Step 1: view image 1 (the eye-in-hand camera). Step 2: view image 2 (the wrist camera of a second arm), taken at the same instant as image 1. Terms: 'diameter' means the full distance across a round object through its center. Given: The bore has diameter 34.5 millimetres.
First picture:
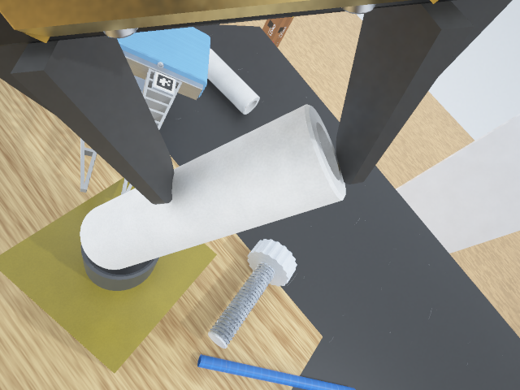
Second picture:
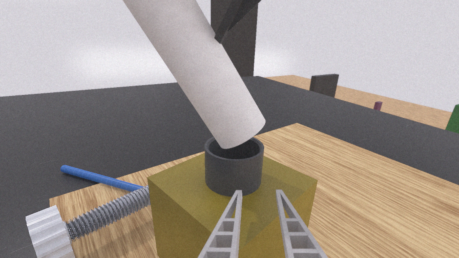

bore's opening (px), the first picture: x=124, y=242
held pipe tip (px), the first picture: x=115, y=235
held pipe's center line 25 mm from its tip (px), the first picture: x=148, y=222
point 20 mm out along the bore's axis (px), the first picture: x=127, y=228
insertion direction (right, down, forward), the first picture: [-0.44, 0.48, 0.76]
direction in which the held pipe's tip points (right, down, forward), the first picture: [-0.85, 0.31, 0.42]
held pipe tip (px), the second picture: x=242, y=132
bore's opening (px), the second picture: x=234, y=145
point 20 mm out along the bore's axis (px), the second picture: x=235, y=117
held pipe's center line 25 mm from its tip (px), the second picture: x=222, y=100
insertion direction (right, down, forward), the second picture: [-0.03, 0.92, 0.39]
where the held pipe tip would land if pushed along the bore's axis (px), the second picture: x=241, y=145
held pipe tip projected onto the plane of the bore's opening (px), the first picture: x=114, y=242

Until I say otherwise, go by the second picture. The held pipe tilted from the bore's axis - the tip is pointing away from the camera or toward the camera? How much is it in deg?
toward, 2°

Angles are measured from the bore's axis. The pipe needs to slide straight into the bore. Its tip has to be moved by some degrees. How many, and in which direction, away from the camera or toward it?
2 degrees, away from the camera.

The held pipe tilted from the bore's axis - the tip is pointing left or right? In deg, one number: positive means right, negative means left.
33

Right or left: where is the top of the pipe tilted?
left
